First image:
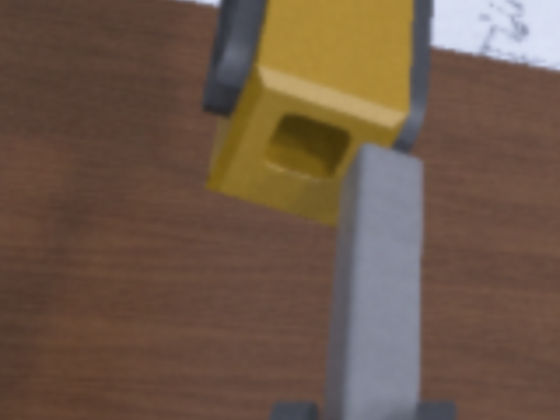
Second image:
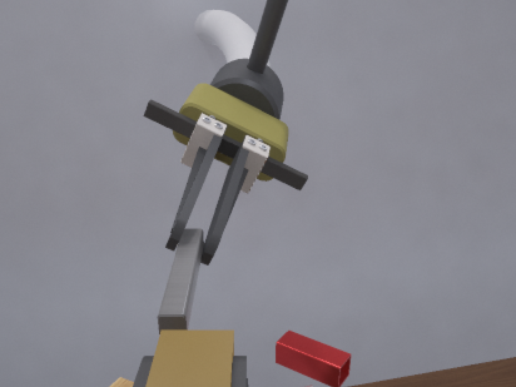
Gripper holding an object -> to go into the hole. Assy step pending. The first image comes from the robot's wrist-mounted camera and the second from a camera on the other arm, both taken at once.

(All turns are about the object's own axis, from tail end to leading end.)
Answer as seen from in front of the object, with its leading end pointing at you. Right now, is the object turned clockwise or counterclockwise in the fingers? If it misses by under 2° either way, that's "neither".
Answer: counterclockwise
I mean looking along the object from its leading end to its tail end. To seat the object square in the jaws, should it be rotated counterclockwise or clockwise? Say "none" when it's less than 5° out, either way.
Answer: clockwise
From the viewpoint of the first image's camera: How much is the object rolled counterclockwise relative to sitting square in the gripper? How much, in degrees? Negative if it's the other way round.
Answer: -25
